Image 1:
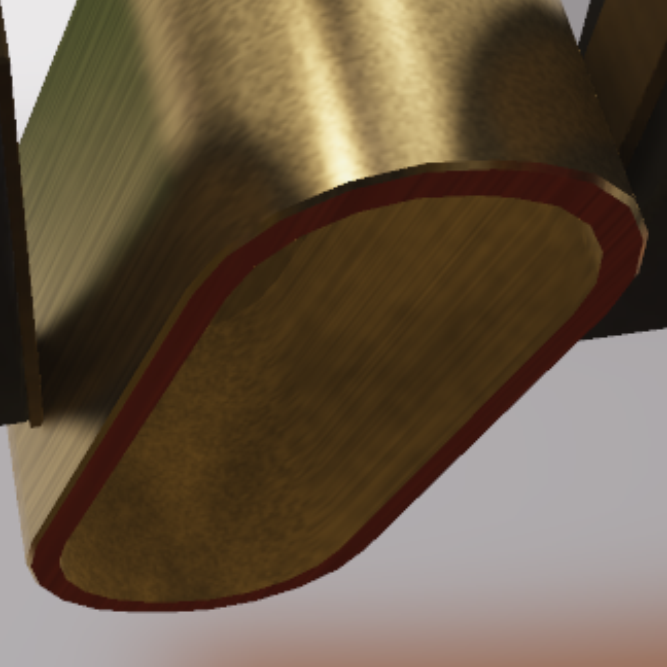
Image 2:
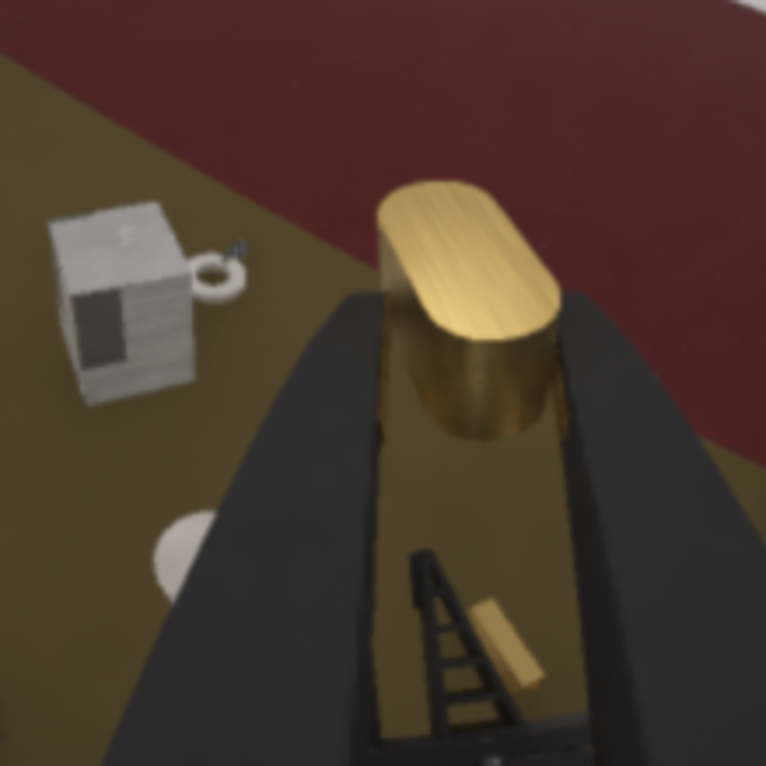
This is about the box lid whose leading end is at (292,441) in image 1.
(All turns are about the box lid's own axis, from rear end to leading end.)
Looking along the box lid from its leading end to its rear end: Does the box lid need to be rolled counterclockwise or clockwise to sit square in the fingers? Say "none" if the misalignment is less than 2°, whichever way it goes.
counterclockwise
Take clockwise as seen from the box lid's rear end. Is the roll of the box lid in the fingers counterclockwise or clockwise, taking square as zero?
counterclockwise
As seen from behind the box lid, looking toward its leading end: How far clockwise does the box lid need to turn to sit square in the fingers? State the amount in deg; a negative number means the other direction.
19.1
